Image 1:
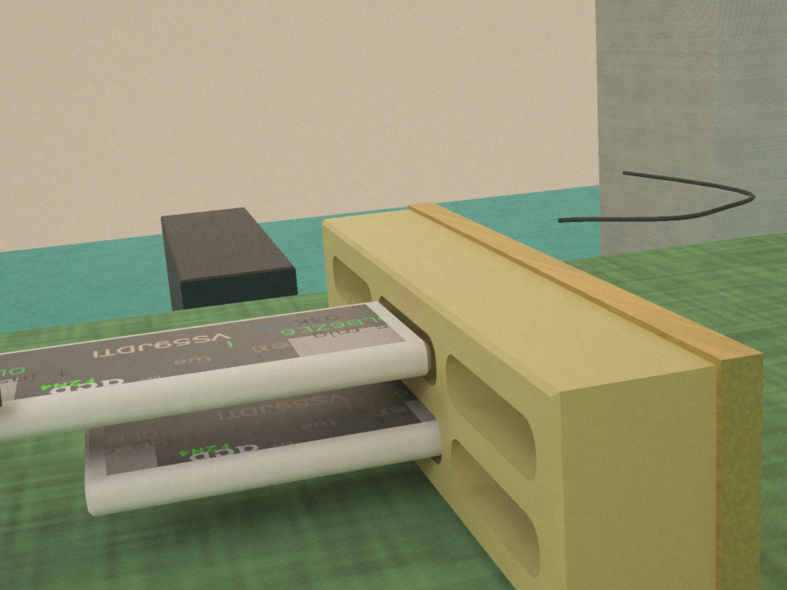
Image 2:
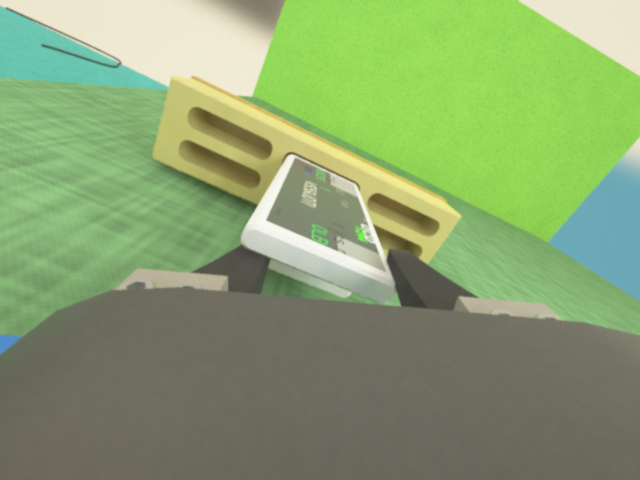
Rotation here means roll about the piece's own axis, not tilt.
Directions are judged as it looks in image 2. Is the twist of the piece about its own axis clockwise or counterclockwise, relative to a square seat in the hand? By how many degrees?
20° clockwise

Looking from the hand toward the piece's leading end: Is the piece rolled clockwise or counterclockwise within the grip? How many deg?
20° clockwise

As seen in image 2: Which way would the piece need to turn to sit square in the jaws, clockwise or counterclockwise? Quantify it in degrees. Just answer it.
20° counterclockwise

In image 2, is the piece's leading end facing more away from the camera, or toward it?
Away

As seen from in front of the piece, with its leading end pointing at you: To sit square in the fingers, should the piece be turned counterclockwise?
No
